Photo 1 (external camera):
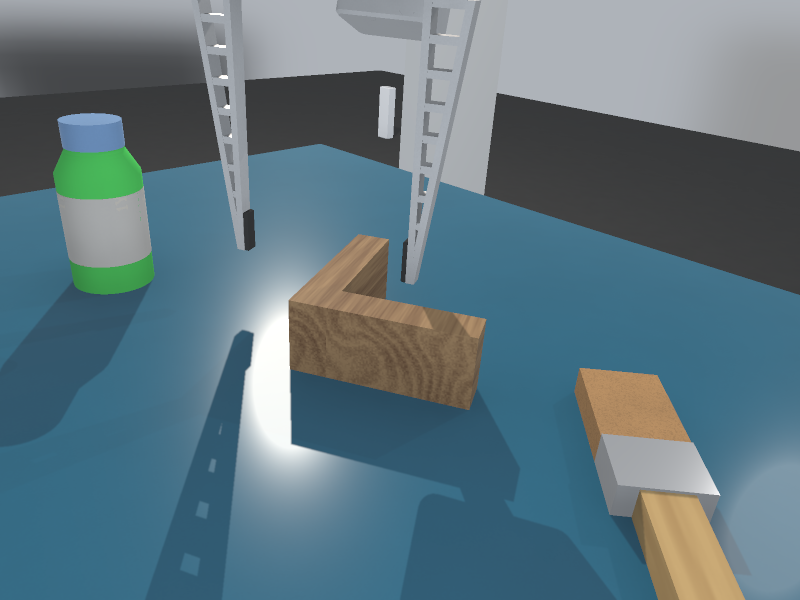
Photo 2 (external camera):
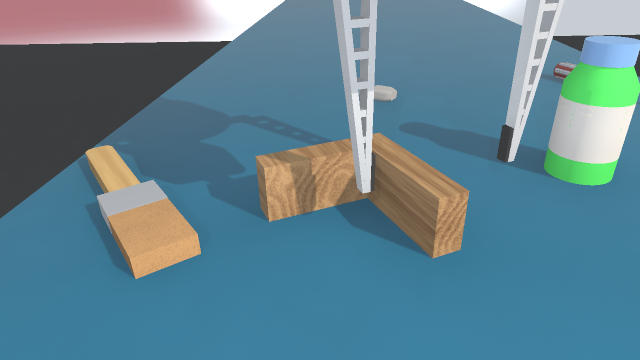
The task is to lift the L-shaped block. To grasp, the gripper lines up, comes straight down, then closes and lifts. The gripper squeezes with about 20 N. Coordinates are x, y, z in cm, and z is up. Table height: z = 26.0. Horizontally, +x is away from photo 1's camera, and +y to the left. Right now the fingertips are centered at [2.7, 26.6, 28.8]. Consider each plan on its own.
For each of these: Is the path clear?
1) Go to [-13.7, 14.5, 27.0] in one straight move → No
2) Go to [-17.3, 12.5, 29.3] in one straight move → No
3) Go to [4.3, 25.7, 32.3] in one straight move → Yes
